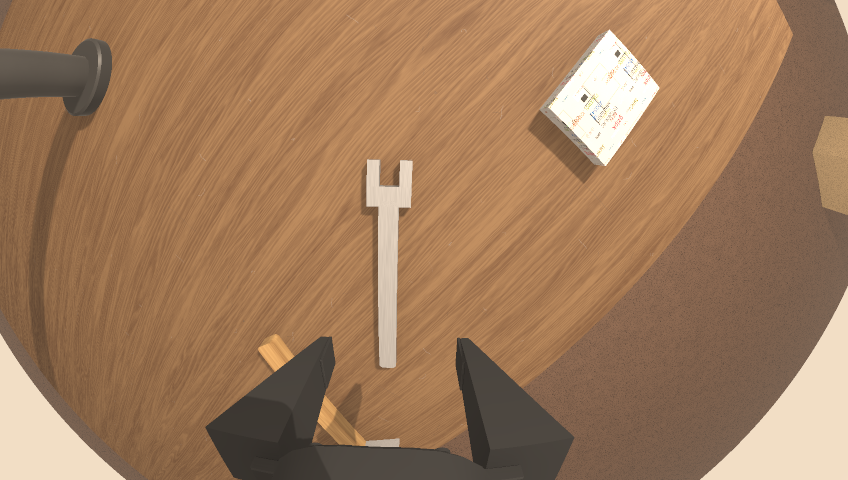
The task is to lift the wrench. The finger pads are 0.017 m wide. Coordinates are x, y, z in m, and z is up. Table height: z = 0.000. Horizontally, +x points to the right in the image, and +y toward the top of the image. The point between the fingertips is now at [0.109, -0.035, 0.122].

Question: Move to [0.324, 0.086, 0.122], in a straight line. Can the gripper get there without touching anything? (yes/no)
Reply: yes
